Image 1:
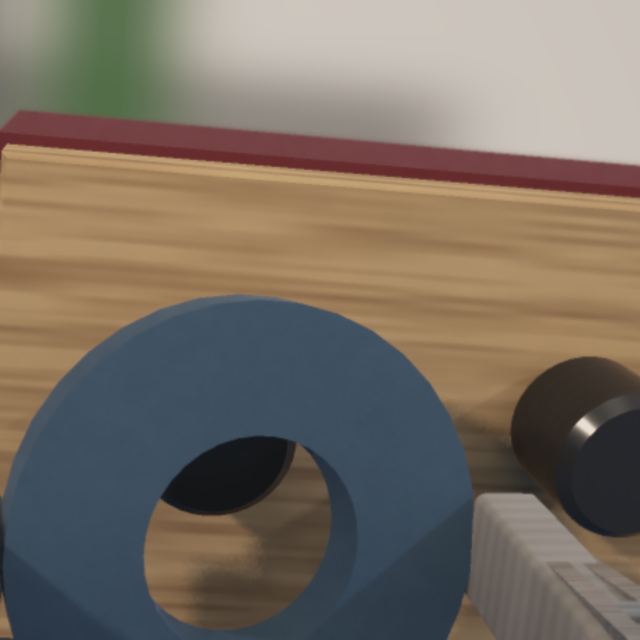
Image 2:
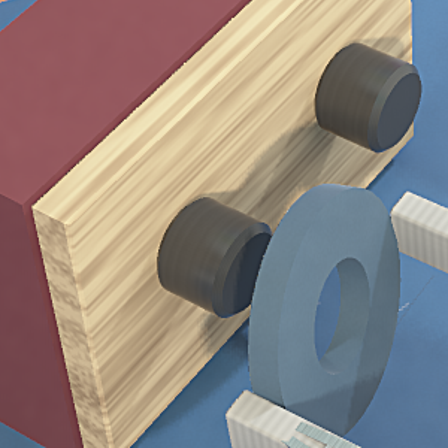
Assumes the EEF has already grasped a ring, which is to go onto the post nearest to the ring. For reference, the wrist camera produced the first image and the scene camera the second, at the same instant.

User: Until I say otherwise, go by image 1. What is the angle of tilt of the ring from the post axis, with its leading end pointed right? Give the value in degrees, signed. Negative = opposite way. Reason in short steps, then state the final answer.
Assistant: Leading end at [233, 526]
10 mm back along its center line: [261, 555]
If it were straight, that would be at [245, 572]
The difference has a component of 19.7 px right
At about 8.86 px/mm, that's 19.7 / 8.86 = 2.2 mm
Its back end leans asin(2.2 / 10) = 13° that way, so its leading end points left
Final answer: -13
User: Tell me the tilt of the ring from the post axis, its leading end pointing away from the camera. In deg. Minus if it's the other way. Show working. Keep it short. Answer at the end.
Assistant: Leading end at [233, 526]
10 mm back along its center line: [261, 555]
If it were straight, that would be at [245, 572]
The difference has a component of 10.5 px toward the camera
At about 7.81 px/mm, that's 10.5 / 7.81 = 1.3 mm
Its back end leans asin(1.3 / 10) = 7° that way, so its leading end points away from the camera
Final answer: +7
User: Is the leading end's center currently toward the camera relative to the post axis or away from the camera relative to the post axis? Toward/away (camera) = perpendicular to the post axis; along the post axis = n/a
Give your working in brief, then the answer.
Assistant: Image 1: leading end at [233, 526], post at [216, 446]
Image 2: leading end at [313, 310], post at [249, 273]
Let g be the gap along the axis, d the offset away from image 1's camera, and s the offset to the right in image 1
s ≈ -0.6 mm
In image 1 it looks 9.7 mm out along the axis: 0.45 g + 0.89 d = 9.7
In image 2 it looks 16.5 mm out along the axis: 0.9 g + 0.43 d + 0.11 s = 16.5
Solving: g = 17.4 mm, d = 2.1 mm
Final answer: away
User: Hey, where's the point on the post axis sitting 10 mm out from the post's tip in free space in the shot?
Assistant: [226, 480]
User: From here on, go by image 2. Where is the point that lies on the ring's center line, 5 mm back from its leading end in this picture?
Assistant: [332, 314]
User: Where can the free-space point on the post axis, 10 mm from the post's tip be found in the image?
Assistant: [285, 291]
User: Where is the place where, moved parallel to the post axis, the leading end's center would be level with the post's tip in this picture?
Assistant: [250, 279]
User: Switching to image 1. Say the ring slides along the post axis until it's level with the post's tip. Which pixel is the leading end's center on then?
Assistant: [216, 461]
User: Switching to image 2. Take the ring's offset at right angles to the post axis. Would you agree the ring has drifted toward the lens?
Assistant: No
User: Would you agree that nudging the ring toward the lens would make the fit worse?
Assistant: No
